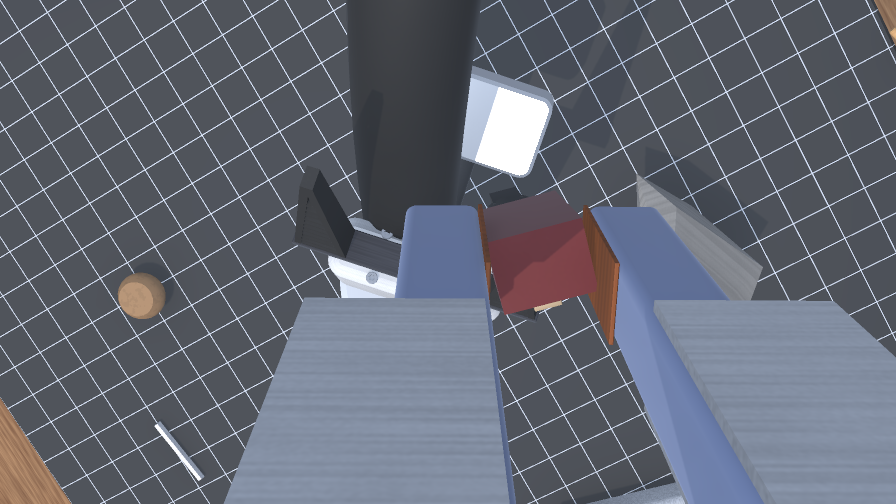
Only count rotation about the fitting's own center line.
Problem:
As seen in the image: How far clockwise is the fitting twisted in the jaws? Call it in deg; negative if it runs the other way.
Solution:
-15
